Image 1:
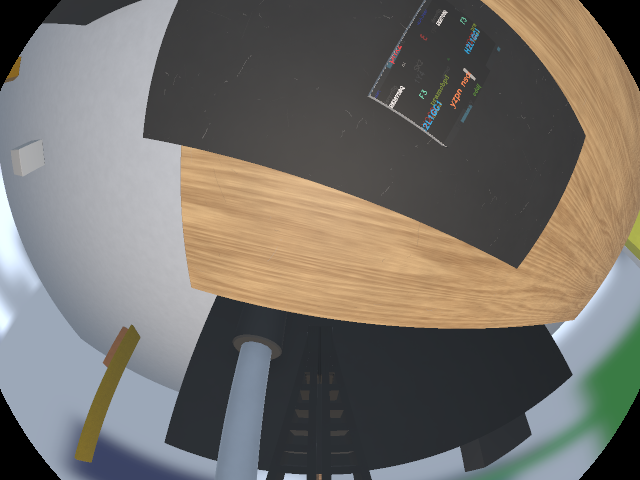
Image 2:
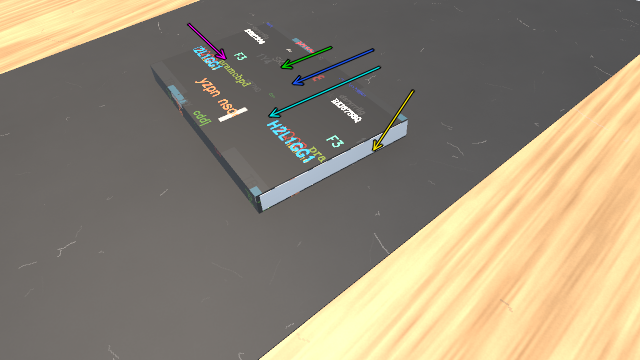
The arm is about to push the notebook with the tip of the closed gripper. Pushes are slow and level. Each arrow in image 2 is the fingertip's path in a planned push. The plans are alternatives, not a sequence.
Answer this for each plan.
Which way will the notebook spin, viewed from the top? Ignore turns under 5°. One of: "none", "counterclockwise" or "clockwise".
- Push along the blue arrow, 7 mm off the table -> none
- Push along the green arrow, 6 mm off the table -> counterclockwise
